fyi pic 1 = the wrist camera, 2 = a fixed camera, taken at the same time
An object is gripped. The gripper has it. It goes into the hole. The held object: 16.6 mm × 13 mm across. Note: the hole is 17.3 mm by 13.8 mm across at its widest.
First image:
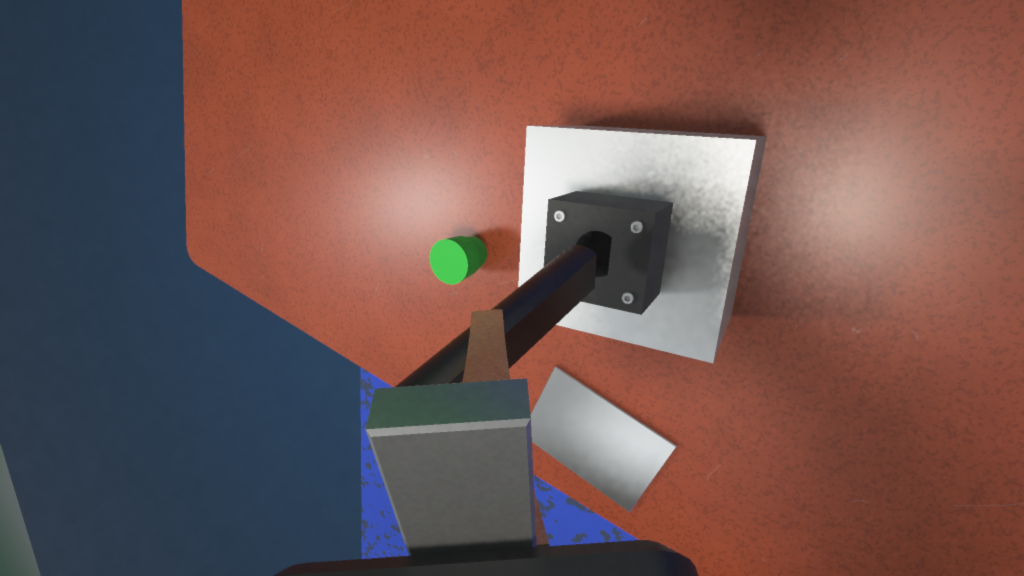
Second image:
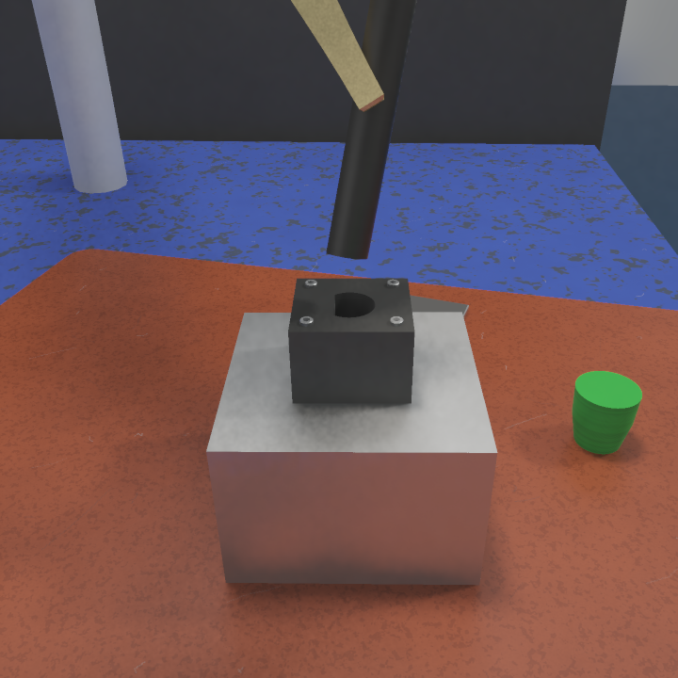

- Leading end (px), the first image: [583, 267]
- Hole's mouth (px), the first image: [596, 254]
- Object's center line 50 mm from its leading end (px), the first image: [485, 352]
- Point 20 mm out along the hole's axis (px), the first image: [575, 267]
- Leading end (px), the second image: [342, 253]
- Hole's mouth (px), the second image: [349, 304]
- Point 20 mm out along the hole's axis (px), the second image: [349, 250]
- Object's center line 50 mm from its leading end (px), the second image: [371, 92]
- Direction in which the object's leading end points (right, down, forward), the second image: [-0.18, 0.95, 0.25]
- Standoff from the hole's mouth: 18.7 mm
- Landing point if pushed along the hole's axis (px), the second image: [343, 304]
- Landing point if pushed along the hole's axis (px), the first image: [601, 255]
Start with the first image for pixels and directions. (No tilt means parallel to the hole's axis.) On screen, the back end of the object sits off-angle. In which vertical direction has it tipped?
Down
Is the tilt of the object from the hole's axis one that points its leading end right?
Yes
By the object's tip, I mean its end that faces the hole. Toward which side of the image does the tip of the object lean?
Right
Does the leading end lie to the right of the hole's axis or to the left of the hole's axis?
Right
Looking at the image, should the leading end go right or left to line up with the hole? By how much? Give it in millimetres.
Left, 2.1 mm
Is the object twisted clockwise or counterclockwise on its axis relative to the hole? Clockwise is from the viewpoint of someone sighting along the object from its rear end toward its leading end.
Clockwise
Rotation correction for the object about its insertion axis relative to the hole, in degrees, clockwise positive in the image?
-5
